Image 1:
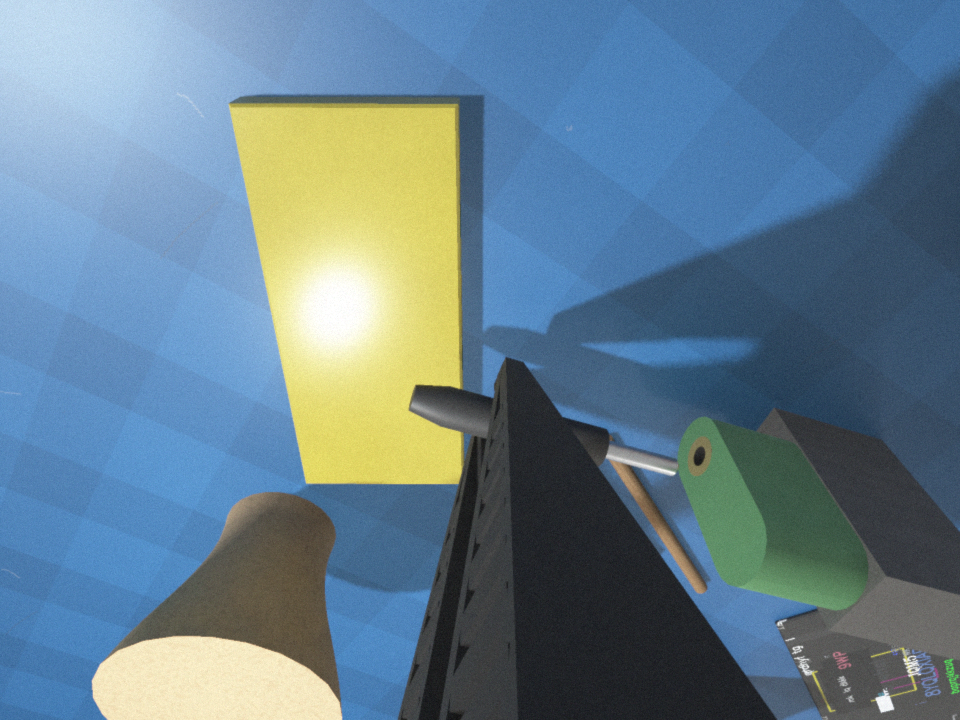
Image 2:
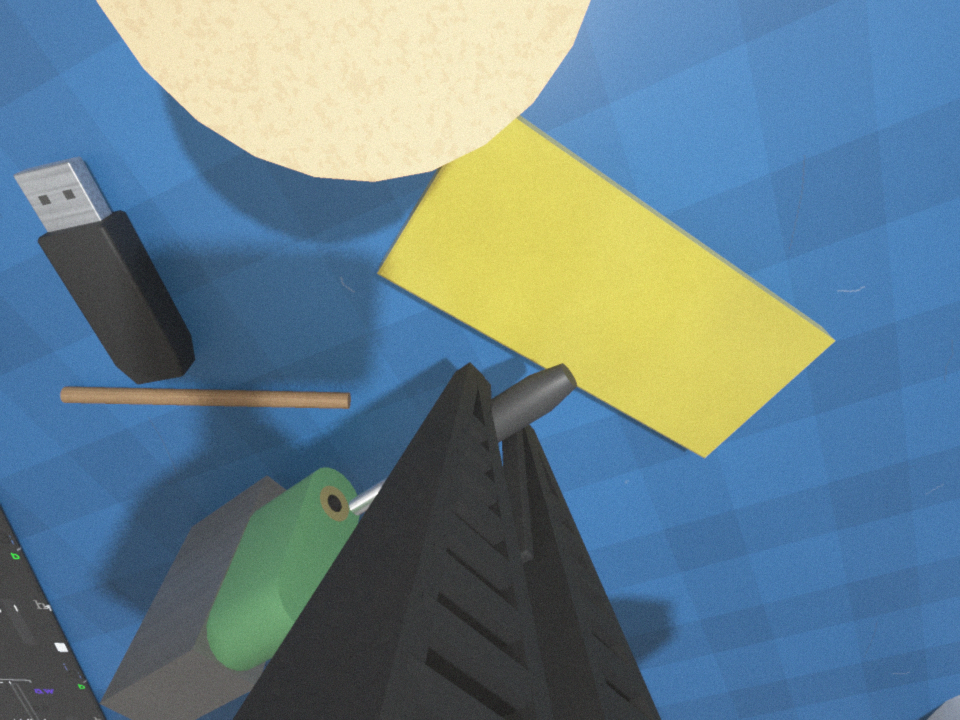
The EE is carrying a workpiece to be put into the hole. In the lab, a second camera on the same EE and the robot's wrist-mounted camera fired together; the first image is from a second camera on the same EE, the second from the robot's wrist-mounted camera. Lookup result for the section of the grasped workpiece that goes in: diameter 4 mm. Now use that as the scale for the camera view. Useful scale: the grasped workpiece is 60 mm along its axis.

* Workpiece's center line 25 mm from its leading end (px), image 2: [436, 457]
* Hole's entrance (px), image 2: [334, 503]
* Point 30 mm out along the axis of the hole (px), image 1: [580, 423]
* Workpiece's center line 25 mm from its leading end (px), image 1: [570, 439]
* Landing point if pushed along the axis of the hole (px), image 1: [708, 476]
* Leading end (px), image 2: [353, 508]
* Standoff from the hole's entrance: 8.2 mm
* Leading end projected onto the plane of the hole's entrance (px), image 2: [328, 523]
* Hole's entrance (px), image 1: [699, 456]
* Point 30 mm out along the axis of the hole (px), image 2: [427, 444]
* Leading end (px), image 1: [675, 467]
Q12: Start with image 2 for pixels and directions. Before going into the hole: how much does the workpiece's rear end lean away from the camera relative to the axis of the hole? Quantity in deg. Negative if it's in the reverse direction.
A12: 0
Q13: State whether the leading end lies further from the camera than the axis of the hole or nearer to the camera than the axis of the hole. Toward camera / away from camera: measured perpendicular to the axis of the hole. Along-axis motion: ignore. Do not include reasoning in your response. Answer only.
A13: Nearer
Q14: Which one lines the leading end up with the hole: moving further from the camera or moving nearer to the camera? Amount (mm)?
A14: 5.7 mm further
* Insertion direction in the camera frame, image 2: [-0.78, 0.52, 0.34]
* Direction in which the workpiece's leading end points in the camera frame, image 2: [-0.78, 0.52, 0.34]
